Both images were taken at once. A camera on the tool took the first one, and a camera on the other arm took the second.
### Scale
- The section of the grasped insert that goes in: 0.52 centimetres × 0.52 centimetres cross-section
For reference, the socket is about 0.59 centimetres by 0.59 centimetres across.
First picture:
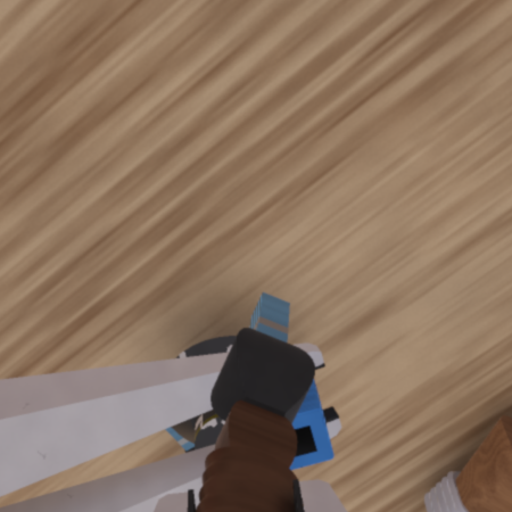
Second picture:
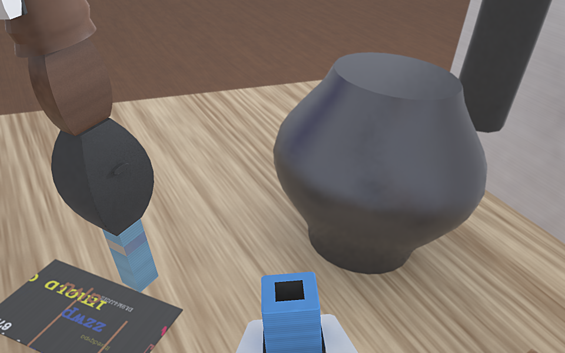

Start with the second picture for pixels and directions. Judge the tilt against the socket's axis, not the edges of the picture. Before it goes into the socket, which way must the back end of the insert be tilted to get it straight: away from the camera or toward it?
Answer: The back end must be tilted 7° away from the camera.
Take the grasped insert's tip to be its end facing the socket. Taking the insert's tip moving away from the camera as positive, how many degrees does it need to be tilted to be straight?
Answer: -7°
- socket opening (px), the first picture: x=298, y=442
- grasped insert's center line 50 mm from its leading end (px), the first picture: x=253, y=471
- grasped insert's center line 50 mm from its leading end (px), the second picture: x=60, y=48
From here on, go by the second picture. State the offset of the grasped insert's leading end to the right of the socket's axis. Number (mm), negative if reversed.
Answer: -29.4
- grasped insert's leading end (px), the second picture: x=140, y=280
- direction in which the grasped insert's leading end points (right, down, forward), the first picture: [0.06, -0.34, 0.94]
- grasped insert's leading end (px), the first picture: x=270, y=309
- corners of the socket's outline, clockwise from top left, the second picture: x=274, y=282, x=302, y=280, x=304, y=299, x=275, y=301
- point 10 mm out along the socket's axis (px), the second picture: x=286, y=251
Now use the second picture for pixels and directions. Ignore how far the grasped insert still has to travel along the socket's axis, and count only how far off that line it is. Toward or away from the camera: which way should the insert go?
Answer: Toward the camera
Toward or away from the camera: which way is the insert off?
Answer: Away from the camera
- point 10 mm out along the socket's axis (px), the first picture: x=304, y=471
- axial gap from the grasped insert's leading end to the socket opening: 4.3 mm
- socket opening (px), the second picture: x=289, y=290
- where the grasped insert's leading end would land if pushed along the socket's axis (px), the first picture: x=268, y=299
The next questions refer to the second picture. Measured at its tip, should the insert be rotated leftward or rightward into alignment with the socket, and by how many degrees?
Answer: Leftward, 2°
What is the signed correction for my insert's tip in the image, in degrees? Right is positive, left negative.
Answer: -2°
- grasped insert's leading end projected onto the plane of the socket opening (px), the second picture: x=144, y=295
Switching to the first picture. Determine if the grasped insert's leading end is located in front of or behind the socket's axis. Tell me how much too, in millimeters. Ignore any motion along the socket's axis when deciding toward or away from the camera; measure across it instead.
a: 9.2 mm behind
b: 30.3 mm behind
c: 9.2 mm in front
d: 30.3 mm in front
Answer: d
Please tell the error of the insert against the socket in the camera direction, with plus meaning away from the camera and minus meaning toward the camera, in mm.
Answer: -30.3 mm
